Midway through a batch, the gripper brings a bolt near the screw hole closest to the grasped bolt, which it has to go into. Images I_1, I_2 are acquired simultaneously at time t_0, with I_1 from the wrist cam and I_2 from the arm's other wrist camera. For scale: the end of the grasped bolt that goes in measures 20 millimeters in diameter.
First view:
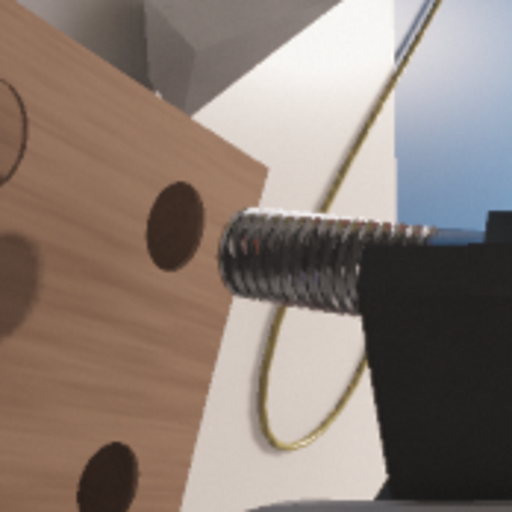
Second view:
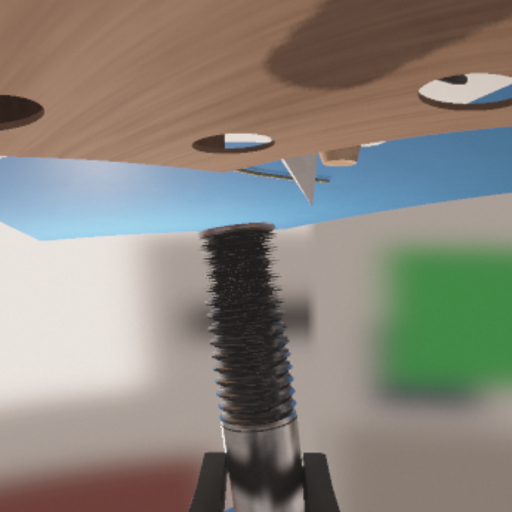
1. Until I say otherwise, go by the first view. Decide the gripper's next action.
Tilt the bolt's tail end 3° toward the bottom of the picture and 4° away from the viewer, pivoting on its tip. Move the bolt 2.3 mm toward the top of the picture and 2.6 mm away from the viewer. Then slide it straight in.
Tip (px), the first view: (244, 252)
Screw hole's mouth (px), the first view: (176, 227)
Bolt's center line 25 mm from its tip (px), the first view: (342, 265)
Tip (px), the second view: (235, 227)
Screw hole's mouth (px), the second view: (233, 144)
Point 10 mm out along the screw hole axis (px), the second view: (234, 182)
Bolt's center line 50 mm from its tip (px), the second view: (260, 427)
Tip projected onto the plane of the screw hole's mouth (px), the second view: (232, 141)
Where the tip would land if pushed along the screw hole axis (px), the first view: (167, 235)
